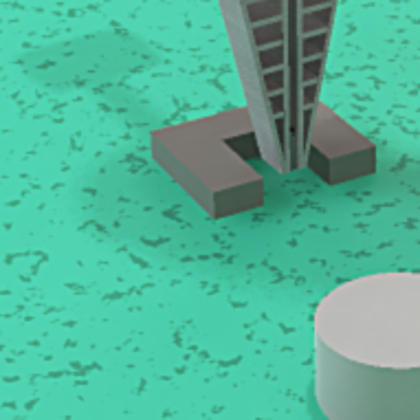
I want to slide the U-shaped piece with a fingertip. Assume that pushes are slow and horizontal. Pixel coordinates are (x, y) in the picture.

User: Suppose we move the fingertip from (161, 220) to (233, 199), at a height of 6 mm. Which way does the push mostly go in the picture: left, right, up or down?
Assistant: right

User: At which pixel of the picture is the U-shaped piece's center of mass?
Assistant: (258, 148)

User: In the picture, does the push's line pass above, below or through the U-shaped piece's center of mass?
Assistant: Below it

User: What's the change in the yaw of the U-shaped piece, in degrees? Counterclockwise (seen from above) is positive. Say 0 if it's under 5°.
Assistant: 10
